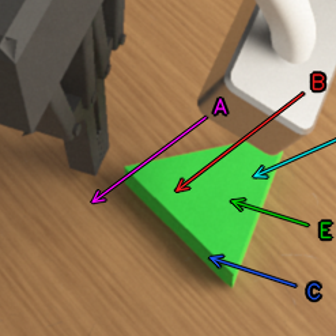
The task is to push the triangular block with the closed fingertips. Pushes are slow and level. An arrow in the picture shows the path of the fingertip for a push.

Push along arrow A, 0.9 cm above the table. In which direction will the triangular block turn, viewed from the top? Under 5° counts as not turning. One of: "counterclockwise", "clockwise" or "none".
counterclockwise
